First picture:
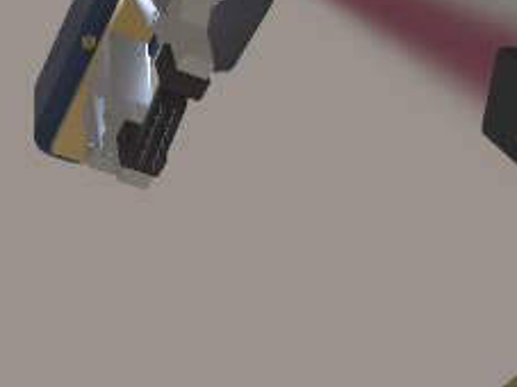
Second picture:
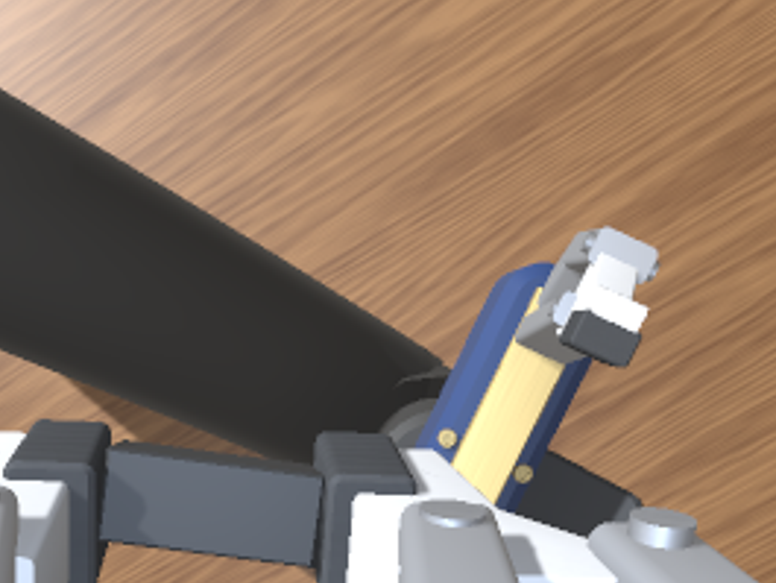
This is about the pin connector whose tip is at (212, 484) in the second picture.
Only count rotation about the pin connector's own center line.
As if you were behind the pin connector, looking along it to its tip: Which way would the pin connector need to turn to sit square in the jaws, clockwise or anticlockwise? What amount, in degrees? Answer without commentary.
5.2° anticlockwise
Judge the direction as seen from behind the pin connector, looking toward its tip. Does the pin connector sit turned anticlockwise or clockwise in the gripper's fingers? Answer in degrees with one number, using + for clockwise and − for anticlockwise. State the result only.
5.2
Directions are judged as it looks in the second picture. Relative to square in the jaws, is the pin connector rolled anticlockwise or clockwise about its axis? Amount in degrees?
5.2° clockwise
